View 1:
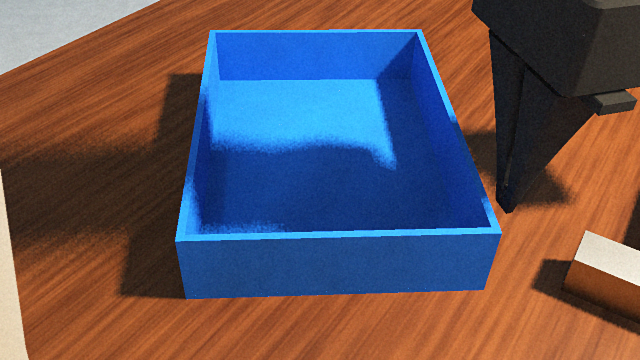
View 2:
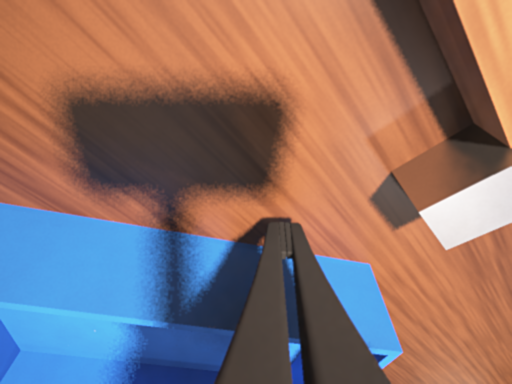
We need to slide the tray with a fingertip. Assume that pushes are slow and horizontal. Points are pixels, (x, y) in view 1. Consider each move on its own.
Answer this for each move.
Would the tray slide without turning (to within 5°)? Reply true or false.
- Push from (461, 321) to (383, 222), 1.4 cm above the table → true
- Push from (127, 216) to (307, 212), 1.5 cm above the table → false
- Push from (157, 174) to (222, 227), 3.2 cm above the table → false
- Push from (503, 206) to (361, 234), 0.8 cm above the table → false
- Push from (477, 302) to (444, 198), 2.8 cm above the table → false
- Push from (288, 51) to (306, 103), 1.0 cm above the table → true
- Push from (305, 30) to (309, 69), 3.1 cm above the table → true
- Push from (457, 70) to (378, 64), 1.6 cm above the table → false
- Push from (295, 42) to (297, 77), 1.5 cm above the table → true
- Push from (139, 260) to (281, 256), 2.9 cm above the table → false
